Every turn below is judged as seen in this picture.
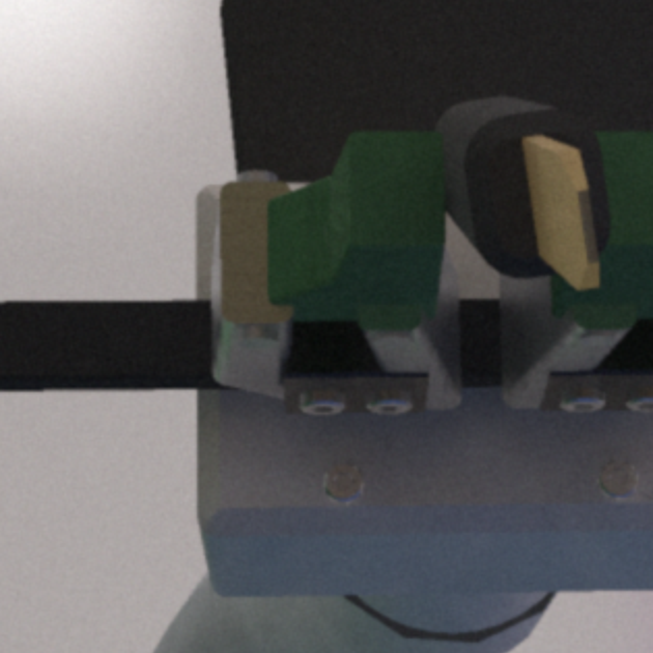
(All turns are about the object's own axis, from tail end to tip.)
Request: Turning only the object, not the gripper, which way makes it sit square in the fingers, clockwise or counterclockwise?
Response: clockwise
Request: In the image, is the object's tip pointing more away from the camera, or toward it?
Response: toward
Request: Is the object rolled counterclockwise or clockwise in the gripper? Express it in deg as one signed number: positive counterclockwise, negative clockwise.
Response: +8
